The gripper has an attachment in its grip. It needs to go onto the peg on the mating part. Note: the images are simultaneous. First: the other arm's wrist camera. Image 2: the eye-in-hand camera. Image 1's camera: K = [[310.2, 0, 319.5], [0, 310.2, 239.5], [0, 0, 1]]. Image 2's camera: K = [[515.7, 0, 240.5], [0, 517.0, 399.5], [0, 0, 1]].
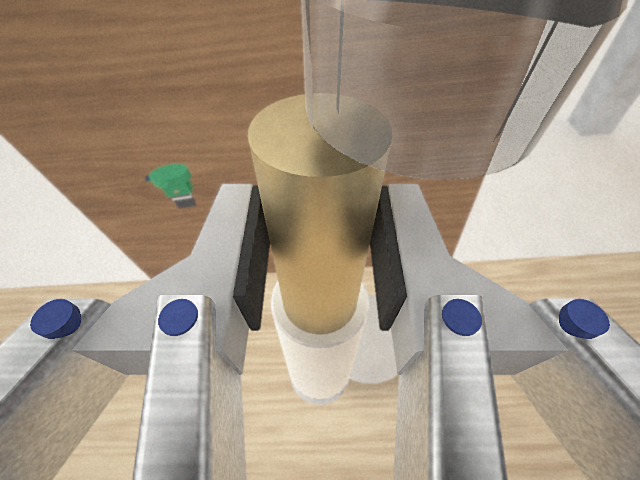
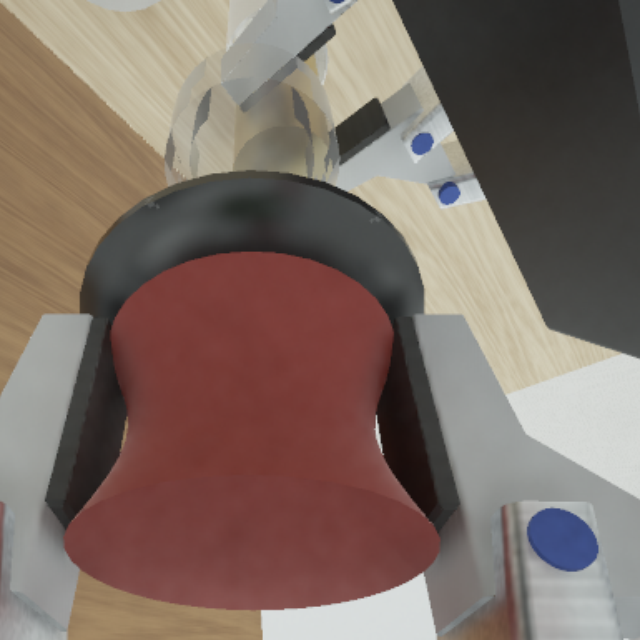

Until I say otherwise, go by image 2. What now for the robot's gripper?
Shift the attachment 5.6 mm right and 11.2 mm farther from the camera. Then push it straight on.
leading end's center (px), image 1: (417, 106)
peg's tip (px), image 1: (320, 129)
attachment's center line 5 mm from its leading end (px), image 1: (428, 64)
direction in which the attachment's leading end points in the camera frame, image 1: [0.00, 0.61, 0.79]
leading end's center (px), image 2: (251, 133)
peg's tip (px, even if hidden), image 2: (283, 177)
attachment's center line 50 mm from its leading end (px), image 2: (251, 338)
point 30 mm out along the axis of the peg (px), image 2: (289, 276)
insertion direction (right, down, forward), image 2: [0.01, -0.80, 0.60]
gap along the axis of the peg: 4.4 mm
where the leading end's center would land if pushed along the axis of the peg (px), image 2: (251, 121)
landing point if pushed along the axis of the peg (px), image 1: (409, 136)
